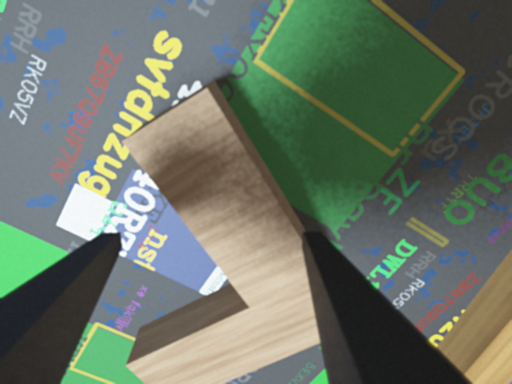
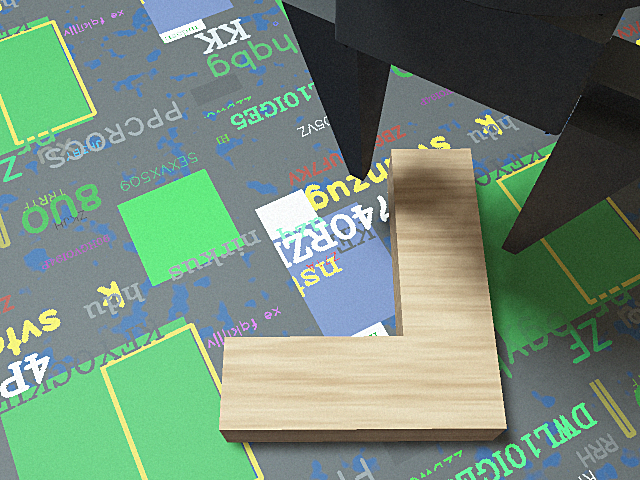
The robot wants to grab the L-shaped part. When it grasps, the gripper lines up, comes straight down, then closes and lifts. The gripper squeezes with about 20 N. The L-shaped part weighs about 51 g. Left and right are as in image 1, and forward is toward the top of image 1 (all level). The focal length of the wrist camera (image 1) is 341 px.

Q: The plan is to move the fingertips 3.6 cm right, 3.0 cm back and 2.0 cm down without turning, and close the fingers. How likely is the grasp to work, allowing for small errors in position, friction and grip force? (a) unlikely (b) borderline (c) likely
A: a

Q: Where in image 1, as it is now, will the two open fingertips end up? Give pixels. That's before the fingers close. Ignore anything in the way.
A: (253, 278) and (387, 277)

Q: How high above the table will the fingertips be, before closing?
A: 1.3 cm
